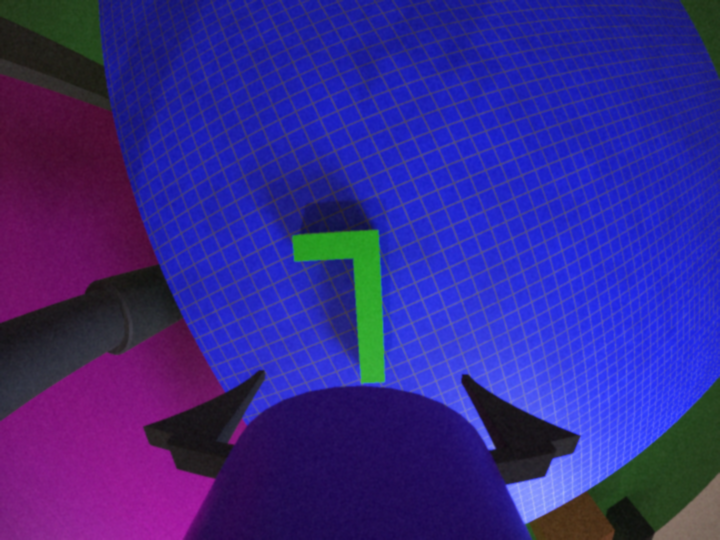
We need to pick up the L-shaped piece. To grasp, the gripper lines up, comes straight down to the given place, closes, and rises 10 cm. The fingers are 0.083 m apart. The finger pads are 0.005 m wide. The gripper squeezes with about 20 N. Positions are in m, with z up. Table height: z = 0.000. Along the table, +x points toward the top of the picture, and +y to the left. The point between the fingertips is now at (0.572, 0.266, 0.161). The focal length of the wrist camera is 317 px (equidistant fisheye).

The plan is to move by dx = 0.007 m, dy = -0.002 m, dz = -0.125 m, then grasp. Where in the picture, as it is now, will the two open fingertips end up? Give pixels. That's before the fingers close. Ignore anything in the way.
(314, 292) and (419, 294)

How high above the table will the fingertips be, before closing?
0.037 m

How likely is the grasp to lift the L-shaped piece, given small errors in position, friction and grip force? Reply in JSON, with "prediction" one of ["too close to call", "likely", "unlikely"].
{"prediction": "unlikely"}

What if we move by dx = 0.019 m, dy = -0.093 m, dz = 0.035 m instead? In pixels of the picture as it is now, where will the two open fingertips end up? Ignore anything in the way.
(525, 369) and (674, 346)

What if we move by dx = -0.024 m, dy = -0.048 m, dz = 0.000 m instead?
(376, 425) and (543, 412)
